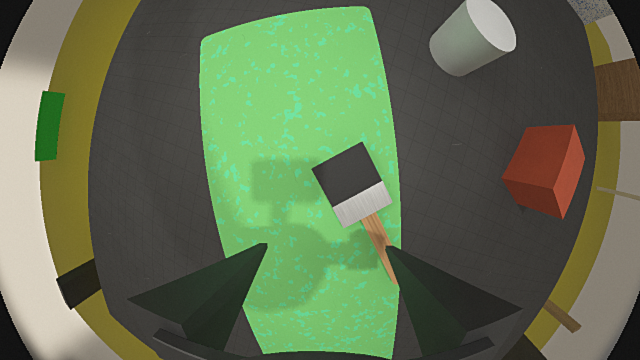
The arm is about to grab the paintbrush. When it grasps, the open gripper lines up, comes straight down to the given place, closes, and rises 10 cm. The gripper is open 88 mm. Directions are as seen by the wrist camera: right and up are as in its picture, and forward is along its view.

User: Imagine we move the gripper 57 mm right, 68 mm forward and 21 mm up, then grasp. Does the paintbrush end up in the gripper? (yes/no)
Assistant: no

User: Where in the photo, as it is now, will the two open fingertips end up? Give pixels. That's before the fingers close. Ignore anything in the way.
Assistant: (336, 206) and (415, 206)

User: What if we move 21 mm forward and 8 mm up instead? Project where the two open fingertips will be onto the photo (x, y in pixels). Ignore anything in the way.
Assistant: (273, 229) and (378, 231)

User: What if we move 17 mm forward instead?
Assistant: (272, 239) and (379, 241)

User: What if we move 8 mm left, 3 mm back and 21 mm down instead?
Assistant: (258, 271) and (374, 275)

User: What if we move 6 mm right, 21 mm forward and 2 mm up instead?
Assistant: (280, 236) and (384, 237)

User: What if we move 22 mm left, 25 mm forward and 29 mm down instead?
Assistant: (252, 265) and (350, 270)

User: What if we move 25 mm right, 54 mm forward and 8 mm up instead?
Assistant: (305, 222) and (393, 222)

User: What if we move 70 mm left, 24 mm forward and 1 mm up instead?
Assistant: (203, 231) and (294, 239)

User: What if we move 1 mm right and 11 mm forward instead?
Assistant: (272, 241) and (382, 243)
